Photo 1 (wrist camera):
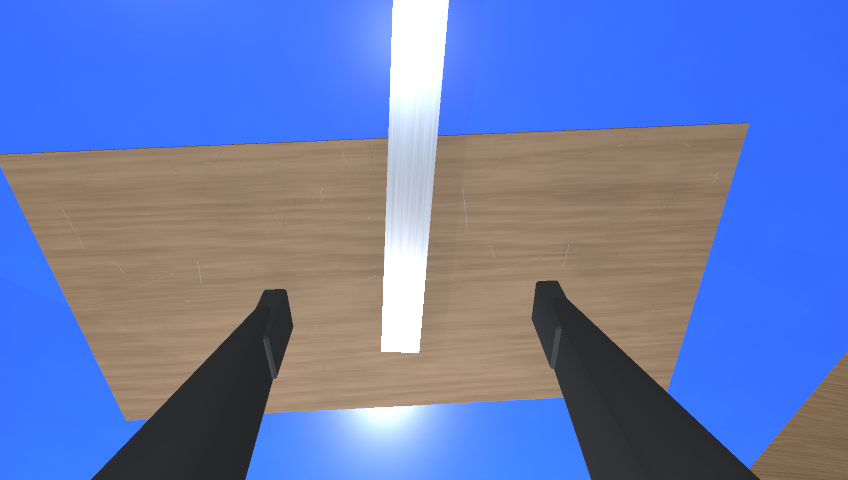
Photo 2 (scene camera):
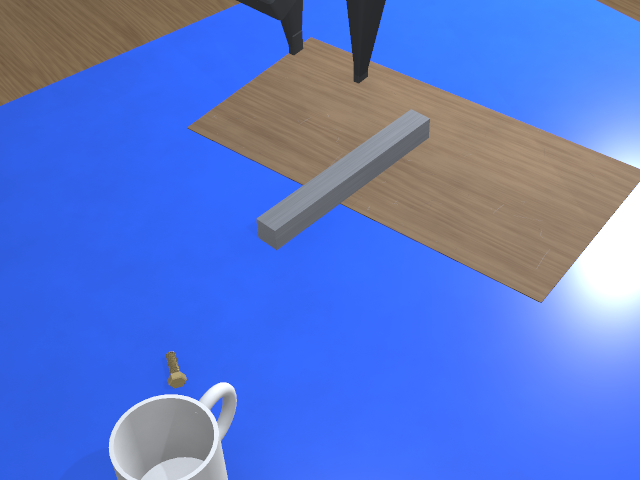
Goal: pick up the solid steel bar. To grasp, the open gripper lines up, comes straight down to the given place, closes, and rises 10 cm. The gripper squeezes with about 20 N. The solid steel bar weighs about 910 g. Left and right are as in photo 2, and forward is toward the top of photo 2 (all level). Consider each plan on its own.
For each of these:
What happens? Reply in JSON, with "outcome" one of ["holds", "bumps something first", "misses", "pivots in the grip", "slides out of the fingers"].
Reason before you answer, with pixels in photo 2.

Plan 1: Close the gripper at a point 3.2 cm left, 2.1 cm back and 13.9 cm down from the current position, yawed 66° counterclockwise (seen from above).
Open fingertips: (266, 220) and (327, 197)
Their height above the table: 0.7 cm
Way in: a finger hits the solid steel bar at (331, 188).
Answer: {"outcome": "bumps something first"}

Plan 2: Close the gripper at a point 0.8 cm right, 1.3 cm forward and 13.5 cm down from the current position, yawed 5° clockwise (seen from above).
Open fingertips: (316, 164) and (365, 193)
Their height above the table: 1.2 cm
Way in: clear.
The fingers overlap it by 1.1 cm from their tips.
Width at the pads: 2.3 cm
Once gripped, the pads press on it head-on.
Weight: about 910 g
Center of mass: (347, 175), 0.8 cm horizontally from the middle of where it's gripped
The pads can hold that.
Answer: {"outcome": "holds"}

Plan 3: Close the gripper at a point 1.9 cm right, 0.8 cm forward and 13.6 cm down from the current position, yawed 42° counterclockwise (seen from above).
Open fingertips: (319, 185) and (386, 180)
Their height above the table: 1.1 cm
Way in: a finger hits the solid steel bar at (313, 178).
Answer: {"outcome": "bumps something first"}

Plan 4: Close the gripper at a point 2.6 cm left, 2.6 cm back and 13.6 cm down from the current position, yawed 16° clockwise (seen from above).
Open fingertips: (284, 191) and (323, 228)
Their height above the table: 1.1 cm
Way in: clear.
The fingers overlap it by 1.3 cm from their tips.
Width at the pads: 2.6 cm
Once gripped, the pads press on it about 10° from head-on.
Weight: about 910 g
Center of mass: (347, 175), 6.0 cm horizontally from the middle of where it's gripped
That's more twist than the pads can resist.
Answer: {"outcome": "pivots in the grip"}

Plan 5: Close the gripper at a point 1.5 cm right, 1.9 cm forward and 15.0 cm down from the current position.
Open fingertips: (323, 174) and (375, 200)
Their height above the table: -0.3 cm
Way in: a finger hits the table at (315, 172).
Answer: {"outcome": "bumps something first"}
